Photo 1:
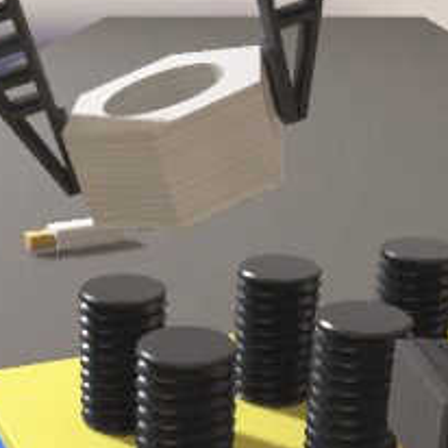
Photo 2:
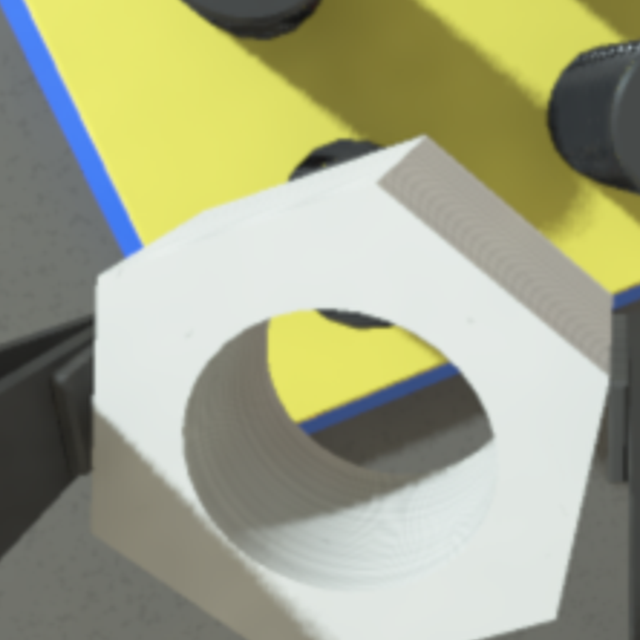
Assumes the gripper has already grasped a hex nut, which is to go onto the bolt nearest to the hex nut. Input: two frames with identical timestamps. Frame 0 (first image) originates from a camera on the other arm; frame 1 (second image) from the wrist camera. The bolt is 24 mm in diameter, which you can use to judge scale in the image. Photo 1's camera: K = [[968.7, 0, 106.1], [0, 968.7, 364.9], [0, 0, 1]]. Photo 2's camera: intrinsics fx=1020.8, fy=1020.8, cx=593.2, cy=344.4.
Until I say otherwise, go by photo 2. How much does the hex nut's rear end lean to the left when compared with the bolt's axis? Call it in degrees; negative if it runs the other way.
18

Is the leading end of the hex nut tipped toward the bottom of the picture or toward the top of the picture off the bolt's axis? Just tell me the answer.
up

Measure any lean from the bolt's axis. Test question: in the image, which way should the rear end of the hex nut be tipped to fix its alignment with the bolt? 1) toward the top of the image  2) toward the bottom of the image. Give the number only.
1

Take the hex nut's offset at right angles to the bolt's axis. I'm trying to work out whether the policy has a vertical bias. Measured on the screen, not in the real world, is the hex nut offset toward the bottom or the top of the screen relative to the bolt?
Bottom
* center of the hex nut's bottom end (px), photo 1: [190, 183]
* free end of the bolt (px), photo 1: [187, 343]
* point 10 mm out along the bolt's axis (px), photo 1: [188, 302]
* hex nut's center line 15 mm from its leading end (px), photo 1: [170, 114]
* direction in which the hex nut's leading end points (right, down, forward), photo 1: [0.31, 0.81, 0.50]
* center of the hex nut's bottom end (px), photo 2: [394, 360]
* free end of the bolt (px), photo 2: [371, 243]
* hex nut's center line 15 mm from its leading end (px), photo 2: [357, 428]
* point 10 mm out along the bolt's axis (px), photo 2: [377, 254]
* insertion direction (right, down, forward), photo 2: [-0.28, -0.23, 0.93]
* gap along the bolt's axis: 38.3 mm
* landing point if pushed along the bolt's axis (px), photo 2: [366, 289]
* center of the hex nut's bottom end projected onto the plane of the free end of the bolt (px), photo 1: [185, 354]

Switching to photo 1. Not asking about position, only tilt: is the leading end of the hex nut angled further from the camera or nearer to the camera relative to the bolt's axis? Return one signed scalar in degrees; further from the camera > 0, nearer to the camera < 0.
9

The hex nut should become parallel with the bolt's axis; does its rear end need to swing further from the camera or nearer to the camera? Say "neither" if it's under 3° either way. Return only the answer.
further
